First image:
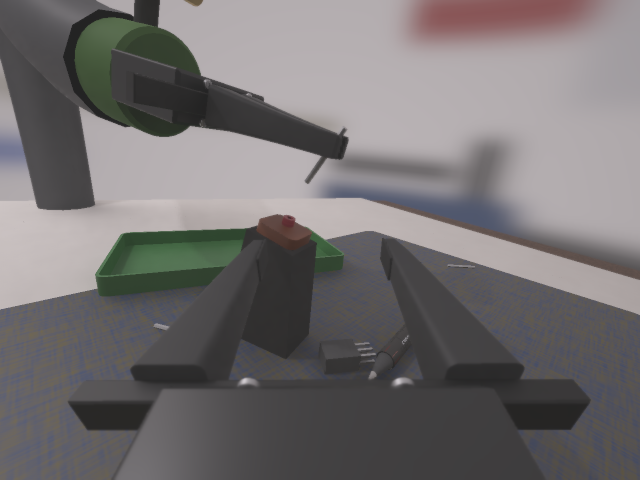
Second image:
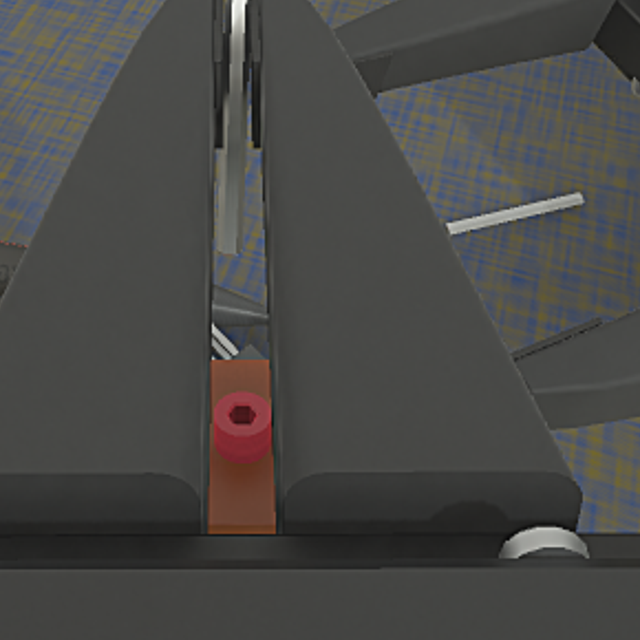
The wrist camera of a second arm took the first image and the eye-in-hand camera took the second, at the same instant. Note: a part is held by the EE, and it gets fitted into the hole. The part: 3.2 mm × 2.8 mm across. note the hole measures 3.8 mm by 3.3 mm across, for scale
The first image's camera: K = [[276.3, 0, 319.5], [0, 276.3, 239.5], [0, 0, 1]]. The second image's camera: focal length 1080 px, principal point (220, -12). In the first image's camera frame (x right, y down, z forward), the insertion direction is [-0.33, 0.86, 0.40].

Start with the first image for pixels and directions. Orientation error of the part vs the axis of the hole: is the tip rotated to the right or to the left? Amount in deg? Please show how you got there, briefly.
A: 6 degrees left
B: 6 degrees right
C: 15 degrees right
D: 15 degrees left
Tip at (306, 182)
30 mm back along its center line: (337, 138)
If it were straight, that would be at (323, 129)
The difference has a component of 15.3 px to the right
At about 1.91 px/mm, that's 15.3 / 1.91 = 8.0 mm
Its tail end leans asin(8.0 / 30) = 15° that way, so its tip points to the left
=> D
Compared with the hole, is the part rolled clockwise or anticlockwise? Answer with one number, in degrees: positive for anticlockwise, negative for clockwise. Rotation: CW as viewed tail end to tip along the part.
0
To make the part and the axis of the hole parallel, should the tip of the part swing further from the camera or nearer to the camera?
nearer
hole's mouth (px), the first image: (289, 217)
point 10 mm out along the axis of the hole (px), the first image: (294, 202)
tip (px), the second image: (229, 251)
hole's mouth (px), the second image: (242, 413)
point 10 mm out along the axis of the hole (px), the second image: (241, 354)
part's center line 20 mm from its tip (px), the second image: (235, 93)
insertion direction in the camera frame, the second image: [0.02, 0.91, 0.41]
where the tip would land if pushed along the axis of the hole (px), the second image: (231, 397)
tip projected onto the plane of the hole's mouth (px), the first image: (294, 219)
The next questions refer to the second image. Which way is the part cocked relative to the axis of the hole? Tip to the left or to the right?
left
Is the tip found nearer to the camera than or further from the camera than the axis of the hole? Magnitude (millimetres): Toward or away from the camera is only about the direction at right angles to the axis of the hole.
further, 2.7 mm
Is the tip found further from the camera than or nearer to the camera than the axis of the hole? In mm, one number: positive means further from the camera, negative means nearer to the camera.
+2.7
